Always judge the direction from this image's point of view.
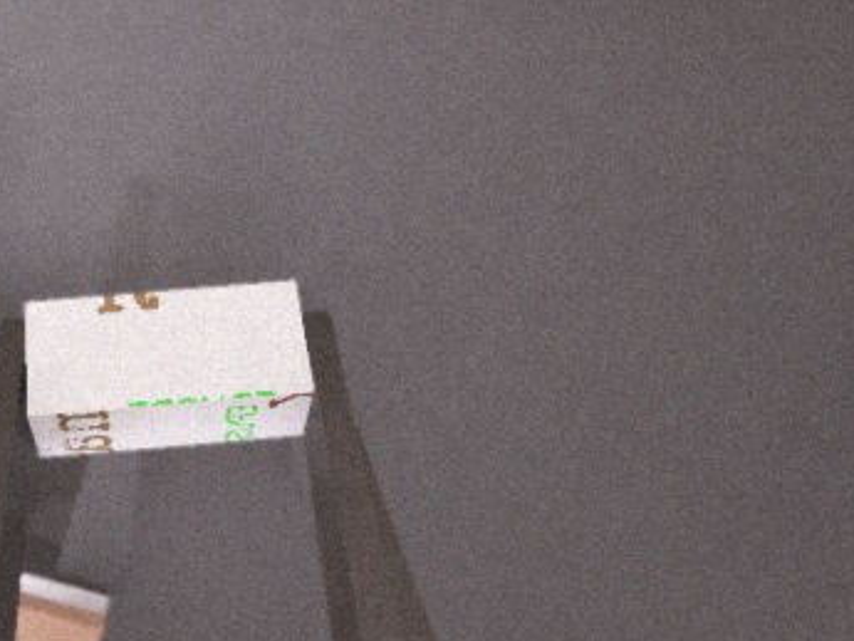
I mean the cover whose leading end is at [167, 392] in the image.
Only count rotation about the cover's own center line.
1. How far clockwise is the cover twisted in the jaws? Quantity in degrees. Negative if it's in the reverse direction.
-3.6
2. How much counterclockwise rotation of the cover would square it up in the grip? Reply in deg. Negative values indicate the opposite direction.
-3.6
